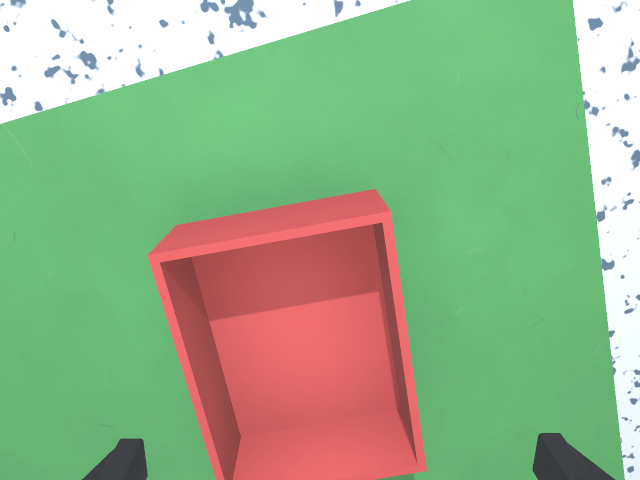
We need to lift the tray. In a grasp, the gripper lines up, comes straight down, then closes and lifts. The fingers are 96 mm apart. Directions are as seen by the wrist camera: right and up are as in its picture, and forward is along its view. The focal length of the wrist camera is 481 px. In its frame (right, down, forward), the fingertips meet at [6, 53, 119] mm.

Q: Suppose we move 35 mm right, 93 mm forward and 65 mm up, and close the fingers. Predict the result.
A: A finger hits the tray on the way in.

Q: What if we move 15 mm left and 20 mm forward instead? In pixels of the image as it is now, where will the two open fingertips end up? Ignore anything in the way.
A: [117, 426] and [452, 422]

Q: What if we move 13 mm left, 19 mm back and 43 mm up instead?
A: [51, 289] and [513, 287]
